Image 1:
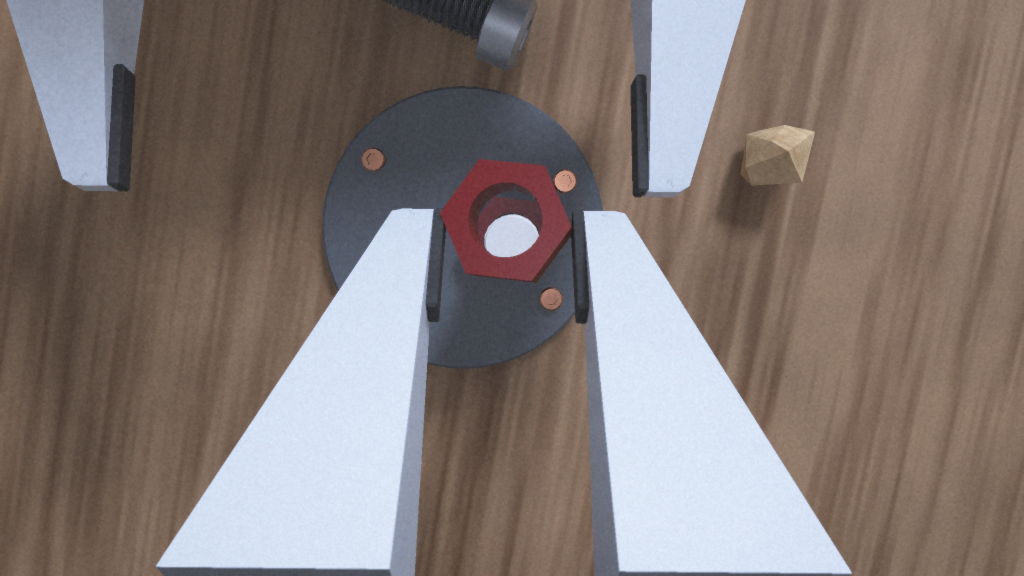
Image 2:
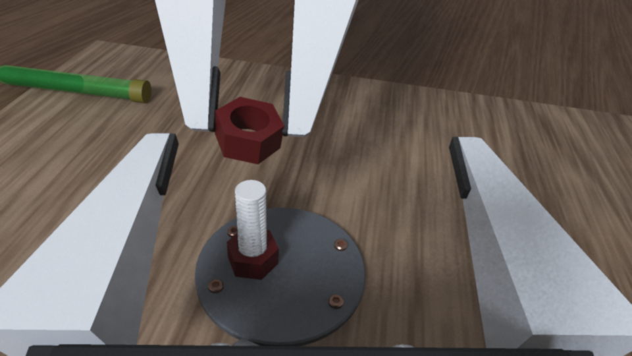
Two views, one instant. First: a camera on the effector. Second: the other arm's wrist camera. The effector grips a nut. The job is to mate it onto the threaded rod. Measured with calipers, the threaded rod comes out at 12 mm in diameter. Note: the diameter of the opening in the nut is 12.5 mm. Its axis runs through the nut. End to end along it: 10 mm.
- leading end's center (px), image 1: (512, 225)
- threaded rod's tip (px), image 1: (512, 243)
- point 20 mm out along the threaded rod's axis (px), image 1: (512, 247)
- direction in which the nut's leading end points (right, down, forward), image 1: [0.11, 0.02, 0.99]
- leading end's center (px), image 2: (247, 141)
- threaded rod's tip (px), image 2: (250, 189)
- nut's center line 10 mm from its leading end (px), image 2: (249, 118)
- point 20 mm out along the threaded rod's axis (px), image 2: (249, 146)
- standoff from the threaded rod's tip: 2.49 cm
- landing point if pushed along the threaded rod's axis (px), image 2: (249, 196)
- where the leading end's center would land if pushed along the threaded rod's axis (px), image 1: (511, 223)

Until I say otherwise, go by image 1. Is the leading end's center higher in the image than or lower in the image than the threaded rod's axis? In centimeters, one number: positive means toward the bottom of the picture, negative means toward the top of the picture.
-0.40

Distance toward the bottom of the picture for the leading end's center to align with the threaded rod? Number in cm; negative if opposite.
0.40

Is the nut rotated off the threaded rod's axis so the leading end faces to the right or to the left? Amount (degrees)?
right, 7 deg

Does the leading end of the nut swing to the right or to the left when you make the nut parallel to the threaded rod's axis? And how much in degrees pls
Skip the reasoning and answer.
left, 7 deg

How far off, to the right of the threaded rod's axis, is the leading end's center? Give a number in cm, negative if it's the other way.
-0.01

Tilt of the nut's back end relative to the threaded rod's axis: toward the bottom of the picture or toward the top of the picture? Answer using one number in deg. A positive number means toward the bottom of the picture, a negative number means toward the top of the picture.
-7

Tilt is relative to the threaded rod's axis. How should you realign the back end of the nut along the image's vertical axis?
Tilt it down

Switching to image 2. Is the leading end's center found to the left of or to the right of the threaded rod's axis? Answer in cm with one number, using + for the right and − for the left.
-0.04

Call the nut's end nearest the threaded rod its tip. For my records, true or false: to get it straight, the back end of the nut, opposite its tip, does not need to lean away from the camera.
False
